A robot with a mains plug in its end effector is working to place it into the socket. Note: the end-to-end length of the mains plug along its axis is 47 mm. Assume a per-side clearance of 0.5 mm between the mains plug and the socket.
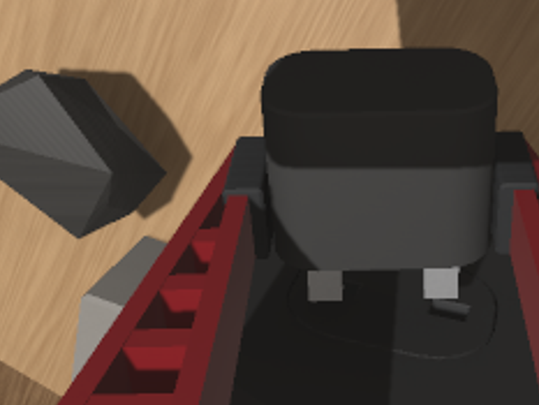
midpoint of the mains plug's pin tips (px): (383, 294)
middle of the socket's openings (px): (393, 297)
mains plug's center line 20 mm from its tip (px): (381, 209)
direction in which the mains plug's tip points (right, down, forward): [0.01, 0.87, 0.49]
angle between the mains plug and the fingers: 90 deg
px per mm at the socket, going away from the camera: 2.9
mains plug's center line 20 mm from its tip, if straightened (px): (394, 203)
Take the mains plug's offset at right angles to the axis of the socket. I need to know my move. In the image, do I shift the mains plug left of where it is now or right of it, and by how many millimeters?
Right of it, 2.1 mm
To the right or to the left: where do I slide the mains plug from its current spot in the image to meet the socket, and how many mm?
To the right, 2.1 mm
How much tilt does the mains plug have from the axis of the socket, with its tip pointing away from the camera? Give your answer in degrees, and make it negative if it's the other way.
7
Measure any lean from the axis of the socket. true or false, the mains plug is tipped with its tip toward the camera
false
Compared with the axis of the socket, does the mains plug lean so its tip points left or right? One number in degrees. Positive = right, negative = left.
6
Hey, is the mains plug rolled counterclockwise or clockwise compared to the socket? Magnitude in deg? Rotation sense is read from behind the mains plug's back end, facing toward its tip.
14 deg counterclockwise
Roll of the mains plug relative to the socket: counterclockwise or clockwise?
counterclockwise
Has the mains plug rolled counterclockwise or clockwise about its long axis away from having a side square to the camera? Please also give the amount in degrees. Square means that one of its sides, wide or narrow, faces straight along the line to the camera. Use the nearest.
0 deg
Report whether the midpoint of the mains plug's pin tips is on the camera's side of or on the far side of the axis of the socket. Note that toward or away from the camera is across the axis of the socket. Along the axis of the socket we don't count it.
camera's side
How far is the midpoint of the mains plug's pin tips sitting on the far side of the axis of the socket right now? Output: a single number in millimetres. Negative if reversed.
-2.1
